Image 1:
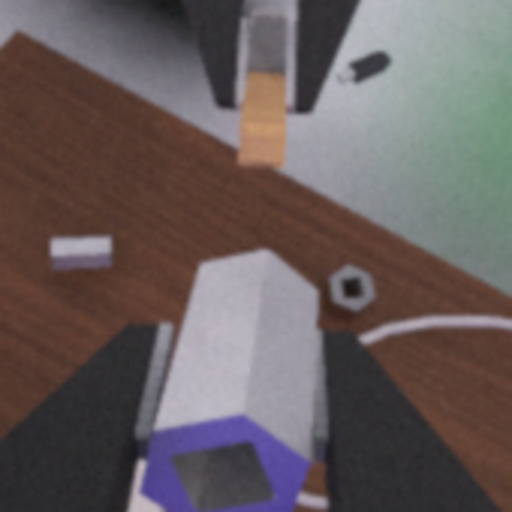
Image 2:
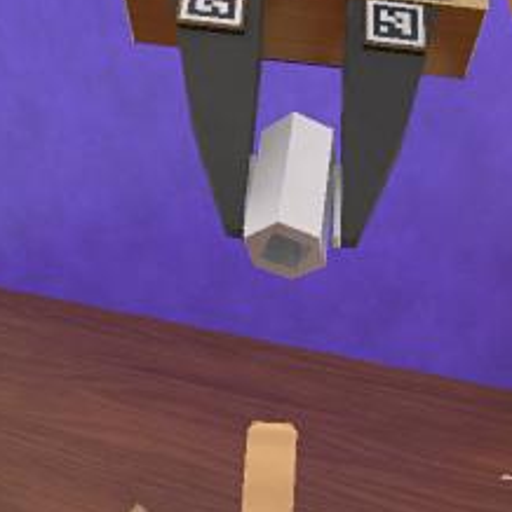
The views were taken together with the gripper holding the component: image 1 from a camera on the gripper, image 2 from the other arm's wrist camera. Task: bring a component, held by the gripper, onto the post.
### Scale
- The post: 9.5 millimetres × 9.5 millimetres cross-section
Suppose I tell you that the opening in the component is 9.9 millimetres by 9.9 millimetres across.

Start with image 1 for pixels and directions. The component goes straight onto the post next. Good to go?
Not yet. Swing the component's tail end 3 degrees right and 5 degrees towards the camera, pivoting on its leading end. Roll it 19 degrees clockwise, as seen from its tail end. Shift the component 8 mm towards the camera. Then push it straight on.
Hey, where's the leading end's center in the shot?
(252, 303)
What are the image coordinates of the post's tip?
(262, 149)
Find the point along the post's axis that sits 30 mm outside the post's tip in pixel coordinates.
(258, 212)
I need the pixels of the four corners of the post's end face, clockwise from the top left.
(243, 129), (282, 132), (280, 167), (242, 165)
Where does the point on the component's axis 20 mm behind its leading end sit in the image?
(237, 395)
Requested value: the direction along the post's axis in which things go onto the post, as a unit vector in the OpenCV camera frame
[-0.07, -0.42, 0.90]
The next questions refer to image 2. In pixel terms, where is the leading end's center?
(285, 252)
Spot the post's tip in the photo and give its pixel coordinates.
(273, 427)
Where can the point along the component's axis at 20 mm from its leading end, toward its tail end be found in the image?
(294, 187)
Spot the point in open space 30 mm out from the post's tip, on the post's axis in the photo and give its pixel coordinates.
(281, 296)
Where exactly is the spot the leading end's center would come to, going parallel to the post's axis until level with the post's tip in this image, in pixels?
(273, 438)
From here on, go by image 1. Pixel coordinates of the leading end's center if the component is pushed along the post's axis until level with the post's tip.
(260, 183)
